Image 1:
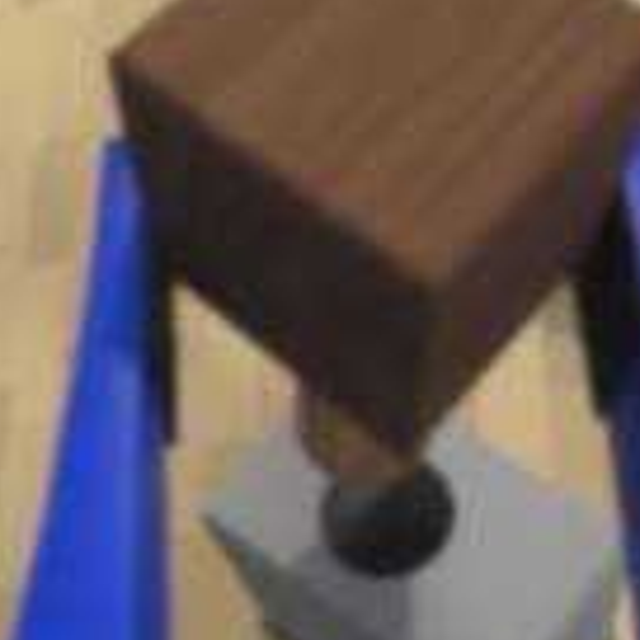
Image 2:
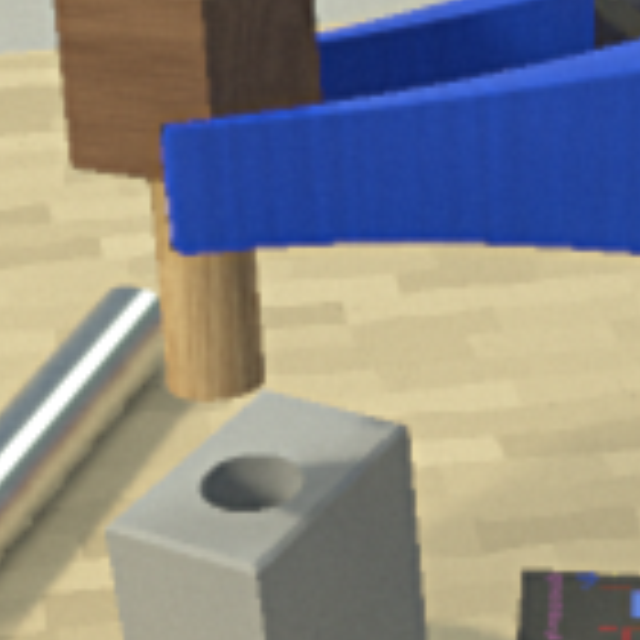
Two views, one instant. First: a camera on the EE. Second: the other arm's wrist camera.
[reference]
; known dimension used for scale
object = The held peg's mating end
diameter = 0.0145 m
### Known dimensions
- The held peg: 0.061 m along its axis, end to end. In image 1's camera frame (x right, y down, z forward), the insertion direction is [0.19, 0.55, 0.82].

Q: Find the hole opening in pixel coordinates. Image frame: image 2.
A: [251, 482]

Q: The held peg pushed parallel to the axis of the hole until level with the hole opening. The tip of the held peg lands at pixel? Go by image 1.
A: [383, 488]

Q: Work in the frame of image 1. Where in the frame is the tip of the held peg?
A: [364, 421]

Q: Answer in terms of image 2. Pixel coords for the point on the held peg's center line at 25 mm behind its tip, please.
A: [203, 221]

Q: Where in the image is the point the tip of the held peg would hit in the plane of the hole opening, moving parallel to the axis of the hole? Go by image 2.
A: [230, 486]

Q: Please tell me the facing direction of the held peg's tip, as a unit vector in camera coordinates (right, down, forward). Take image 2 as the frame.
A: [0.08, 0.92, 0.37]

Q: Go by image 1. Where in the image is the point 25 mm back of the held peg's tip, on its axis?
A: [375, 308]

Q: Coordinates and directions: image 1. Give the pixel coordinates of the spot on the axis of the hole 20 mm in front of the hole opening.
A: [366, 442]

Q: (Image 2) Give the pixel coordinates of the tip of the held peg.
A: [216, 382]

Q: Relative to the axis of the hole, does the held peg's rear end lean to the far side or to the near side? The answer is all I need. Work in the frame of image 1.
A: near side

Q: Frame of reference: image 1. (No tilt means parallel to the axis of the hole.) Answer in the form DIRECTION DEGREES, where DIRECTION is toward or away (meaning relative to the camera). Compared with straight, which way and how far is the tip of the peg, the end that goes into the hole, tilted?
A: away 5.0

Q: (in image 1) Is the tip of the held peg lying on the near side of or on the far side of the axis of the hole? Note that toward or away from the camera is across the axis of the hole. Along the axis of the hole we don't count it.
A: far side

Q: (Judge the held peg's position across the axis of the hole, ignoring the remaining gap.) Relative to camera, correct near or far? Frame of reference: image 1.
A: Near

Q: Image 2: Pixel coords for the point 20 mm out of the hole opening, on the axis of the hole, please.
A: [236, 369]

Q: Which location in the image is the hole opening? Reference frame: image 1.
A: [386, 513]
